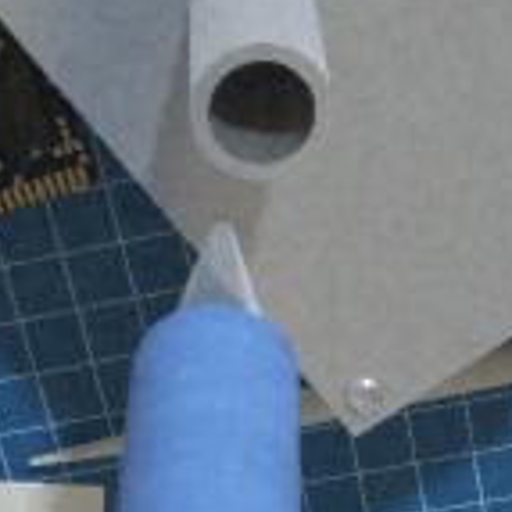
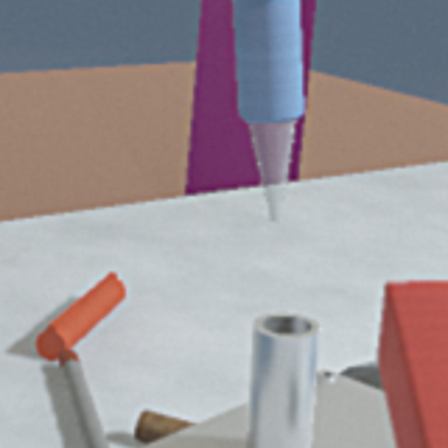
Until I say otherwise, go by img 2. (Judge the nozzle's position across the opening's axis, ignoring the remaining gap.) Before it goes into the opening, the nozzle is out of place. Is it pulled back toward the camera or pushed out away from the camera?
Pushed out
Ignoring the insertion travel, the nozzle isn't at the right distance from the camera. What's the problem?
It's too far from the camera.
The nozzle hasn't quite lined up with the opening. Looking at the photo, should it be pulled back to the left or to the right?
It should be pulled back to the right.
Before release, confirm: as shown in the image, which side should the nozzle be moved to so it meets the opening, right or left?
Right
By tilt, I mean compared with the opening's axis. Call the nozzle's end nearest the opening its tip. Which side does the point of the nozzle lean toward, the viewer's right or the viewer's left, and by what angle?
The viewer's right, 5°
